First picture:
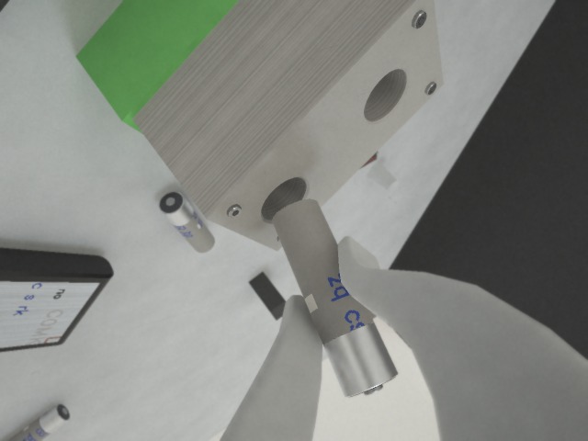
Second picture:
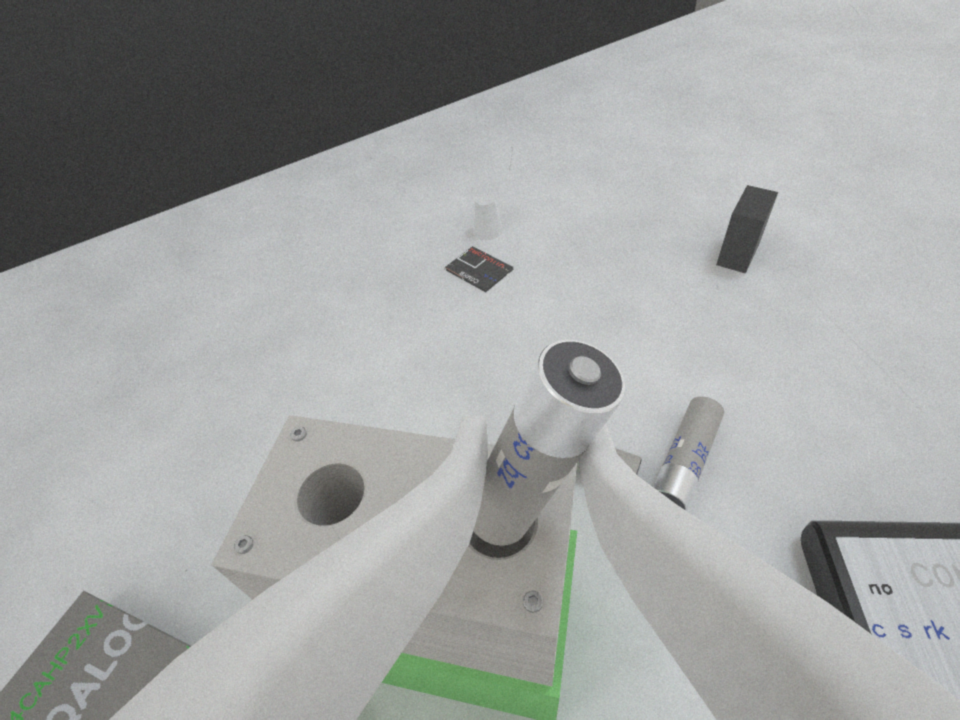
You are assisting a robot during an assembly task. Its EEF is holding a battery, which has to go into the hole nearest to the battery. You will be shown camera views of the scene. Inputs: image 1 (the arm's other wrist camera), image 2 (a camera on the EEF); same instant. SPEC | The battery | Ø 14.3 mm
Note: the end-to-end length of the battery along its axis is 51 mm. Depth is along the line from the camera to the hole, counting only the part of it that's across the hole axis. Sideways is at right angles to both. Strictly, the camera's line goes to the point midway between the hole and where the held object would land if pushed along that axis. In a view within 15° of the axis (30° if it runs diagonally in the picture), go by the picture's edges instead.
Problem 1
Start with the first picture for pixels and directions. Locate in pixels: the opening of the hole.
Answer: (285, 201)
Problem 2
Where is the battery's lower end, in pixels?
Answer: (294, 211)
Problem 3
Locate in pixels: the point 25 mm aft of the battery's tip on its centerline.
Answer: (330, 291)
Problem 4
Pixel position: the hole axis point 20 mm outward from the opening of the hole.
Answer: (328, 247)
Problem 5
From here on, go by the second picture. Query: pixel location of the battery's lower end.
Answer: (497, 514)
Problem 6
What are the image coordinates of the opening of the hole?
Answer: (498, 520)
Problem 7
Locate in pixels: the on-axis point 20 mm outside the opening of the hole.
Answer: (493, 477)
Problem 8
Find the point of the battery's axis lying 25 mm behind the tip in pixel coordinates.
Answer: (532, 455)
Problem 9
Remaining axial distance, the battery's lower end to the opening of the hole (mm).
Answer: 5.0 mm
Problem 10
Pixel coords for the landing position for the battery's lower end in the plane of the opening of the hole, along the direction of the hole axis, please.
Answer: (498, 523)
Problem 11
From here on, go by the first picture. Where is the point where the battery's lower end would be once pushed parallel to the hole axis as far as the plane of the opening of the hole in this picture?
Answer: (284, 200)
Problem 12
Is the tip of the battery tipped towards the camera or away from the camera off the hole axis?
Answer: towards
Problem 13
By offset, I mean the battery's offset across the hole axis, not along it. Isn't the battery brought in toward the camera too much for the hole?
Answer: Yes
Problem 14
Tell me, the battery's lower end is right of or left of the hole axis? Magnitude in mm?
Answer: 0.2 mm left
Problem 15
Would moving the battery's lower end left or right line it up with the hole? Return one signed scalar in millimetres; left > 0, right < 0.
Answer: -0.2
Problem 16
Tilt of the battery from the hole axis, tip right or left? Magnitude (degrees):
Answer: 17 degrees right
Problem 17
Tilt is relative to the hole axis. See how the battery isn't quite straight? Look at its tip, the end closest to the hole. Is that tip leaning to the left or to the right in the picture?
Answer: Right
